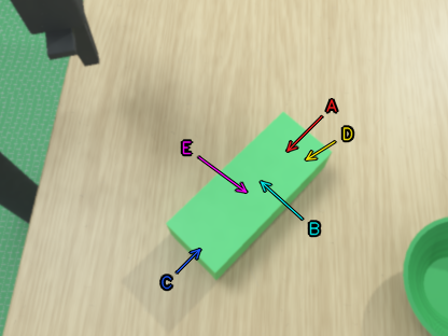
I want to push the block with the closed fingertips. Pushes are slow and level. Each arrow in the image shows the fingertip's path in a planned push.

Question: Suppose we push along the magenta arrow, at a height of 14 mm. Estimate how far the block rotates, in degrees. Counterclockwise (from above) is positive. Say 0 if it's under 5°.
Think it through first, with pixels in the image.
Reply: The push goes from (198, 157) to (245, 191).
In the image, it goes mostly right.
The center of mass is at (250, 193).
The push's line passes through the center of mass.
Pushing right, through the center of mass, slides it with almost no turn.
Answer: 0
